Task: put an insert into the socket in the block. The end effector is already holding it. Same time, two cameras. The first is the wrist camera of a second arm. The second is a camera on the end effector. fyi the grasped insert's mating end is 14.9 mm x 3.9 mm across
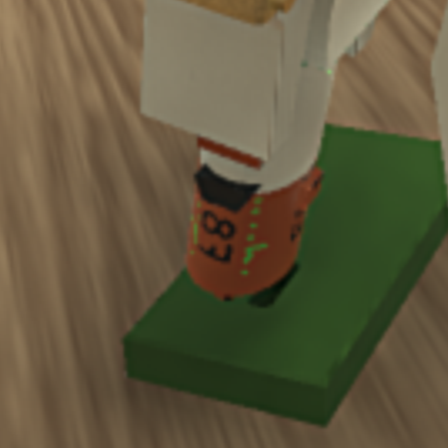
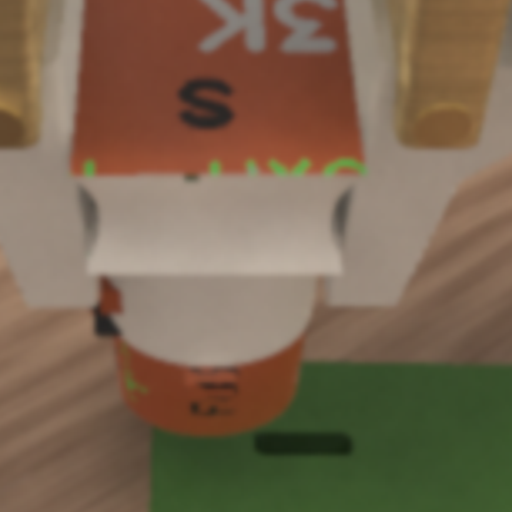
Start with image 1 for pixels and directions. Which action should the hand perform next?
Swing the insert's back end 10 deg left and 7 deg to the far side, pivoting on its leading end. Move the insert 6 mm right and 14 mm to the far side. Then push it straight in.
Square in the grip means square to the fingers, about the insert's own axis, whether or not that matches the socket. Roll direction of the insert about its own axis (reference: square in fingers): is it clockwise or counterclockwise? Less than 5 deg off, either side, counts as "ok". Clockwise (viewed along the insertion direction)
ok
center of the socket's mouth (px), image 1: (274, 283)
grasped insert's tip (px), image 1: (238, 277)
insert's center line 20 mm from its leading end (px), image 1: (255, 180)
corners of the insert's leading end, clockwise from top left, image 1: (245, 252), (263, 260), (230, 303), (211, 295)
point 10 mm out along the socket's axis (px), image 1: (272, 235)
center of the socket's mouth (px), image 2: (303, 443)
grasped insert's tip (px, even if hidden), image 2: (207, 401)
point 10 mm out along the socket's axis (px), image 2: (311, 403)
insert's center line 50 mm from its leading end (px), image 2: (213, 183)
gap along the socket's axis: 11 mm
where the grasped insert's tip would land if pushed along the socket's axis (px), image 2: (204, 445)
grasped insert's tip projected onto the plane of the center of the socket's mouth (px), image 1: (241, 331)
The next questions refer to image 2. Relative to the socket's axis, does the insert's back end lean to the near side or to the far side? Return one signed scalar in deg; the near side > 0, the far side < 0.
13
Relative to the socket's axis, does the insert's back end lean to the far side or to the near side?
near side
